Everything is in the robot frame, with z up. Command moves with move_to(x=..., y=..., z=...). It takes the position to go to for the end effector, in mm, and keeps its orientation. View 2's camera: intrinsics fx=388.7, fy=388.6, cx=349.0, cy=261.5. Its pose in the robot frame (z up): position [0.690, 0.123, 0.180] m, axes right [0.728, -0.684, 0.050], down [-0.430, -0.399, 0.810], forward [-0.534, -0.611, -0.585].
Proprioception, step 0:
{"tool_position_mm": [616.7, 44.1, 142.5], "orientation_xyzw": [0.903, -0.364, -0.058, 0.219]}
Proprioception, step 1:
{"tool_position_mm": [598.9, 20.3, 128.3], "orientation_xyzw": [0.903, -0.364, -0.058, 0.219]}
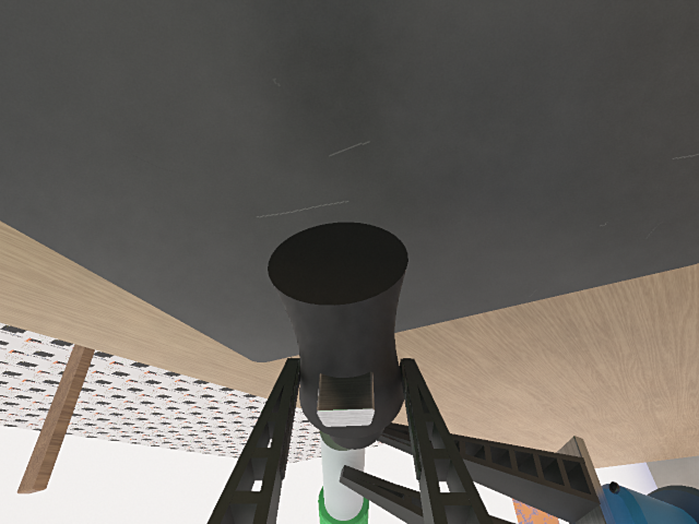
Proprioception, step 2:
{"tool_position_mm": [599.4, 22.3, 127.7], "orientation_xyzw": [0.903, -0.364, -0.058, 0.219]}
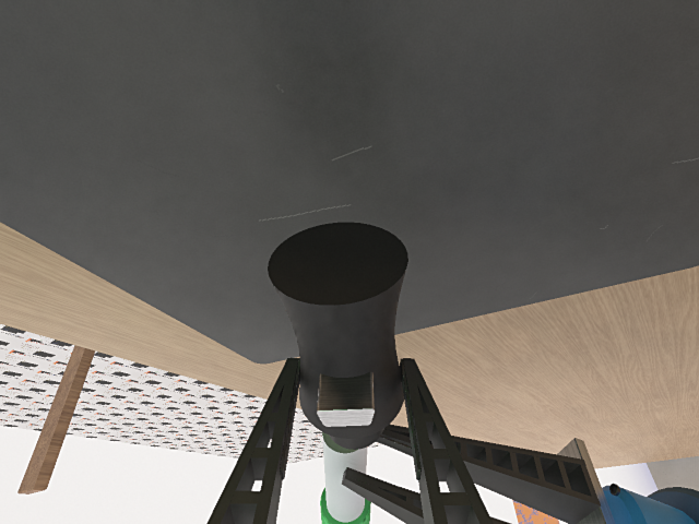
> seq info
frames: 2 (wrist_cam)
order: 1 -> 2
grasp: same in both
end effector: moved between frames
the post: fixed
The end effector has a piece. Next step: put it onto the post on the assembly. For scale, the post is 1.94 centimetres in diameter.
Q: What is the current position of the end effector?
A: [599.4, 22.3, 127.7]
